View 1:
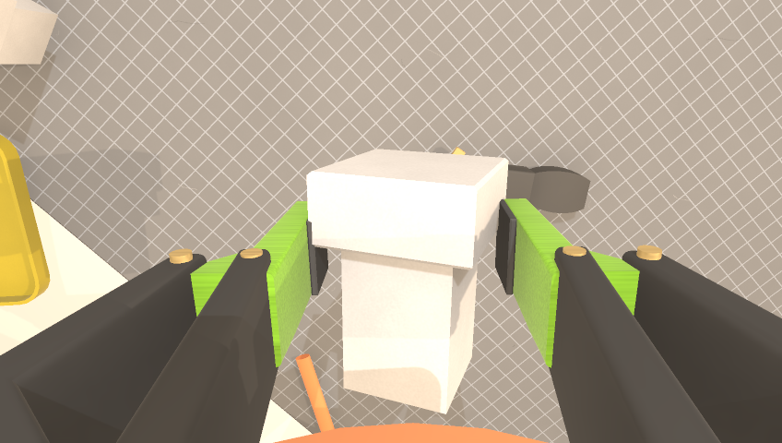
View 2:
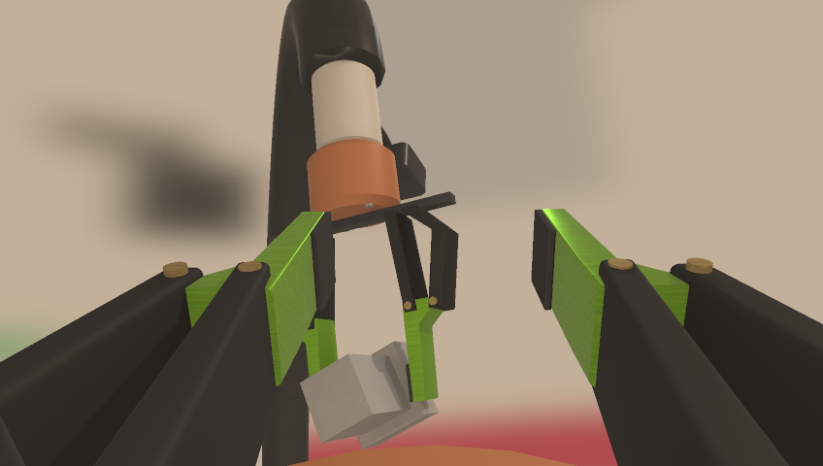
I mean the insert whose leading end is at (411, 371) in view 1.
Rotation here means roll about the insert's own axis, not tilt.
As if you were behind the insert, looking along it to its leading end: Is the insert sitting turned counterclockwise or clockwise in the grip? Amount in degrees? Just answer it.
Clockwise, 19.6°
